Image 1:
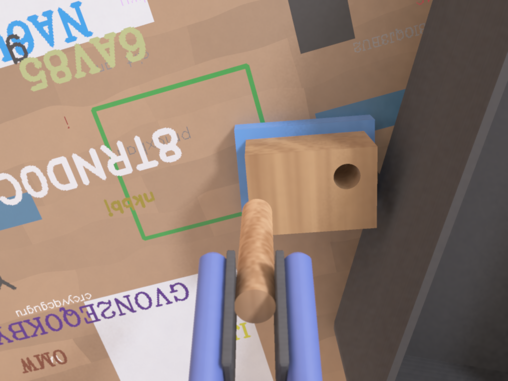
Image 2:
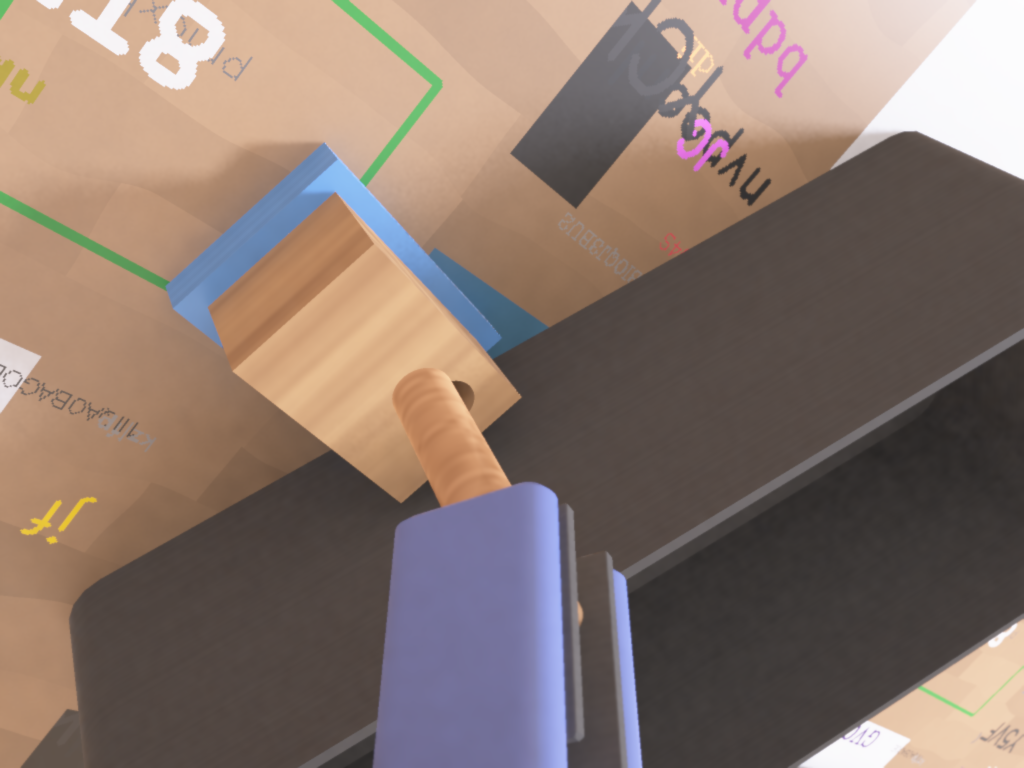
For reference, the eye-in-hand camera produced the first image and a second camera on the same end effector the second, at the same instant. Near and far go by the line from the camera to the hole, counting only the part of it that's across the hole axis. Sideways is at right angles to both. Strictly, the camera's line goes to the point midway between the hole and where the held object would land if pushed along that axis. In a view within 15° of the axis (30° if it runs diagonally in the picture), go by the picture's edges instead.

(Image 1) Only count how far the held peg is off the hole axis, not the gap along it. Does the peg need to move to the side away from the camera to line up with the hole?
Yes

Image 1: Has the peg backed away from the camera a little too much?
No

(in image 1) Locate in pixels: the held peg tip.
(257, 212)

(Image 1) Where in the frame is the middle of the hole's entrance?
(347, 176)

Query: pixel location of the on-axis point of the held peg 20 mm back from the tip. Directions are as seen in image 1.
(256, 249)

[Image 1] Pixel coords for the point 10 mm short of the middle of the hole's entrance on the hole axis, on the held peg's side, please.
(352, 186)

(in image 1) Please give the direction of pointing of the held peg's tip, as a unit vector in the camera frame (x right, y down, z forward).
[0.02, -0.40, 0.92]

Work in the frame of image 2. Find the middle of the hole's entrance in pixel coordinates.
(450, 402)

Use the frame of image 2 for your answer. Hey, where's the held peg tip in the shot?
(422, 394)

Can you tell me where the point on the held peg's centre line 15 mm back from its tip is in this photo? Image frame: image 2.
(458, 463)

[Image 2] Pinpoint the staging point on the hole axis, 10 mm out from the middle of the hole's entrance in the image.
(472, 434)

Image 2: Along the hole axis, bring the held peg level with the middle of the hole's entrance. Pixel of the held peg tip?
(353, 288)

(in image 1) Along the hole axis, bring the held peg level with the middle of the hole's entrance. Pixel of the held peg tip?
(256, 175)
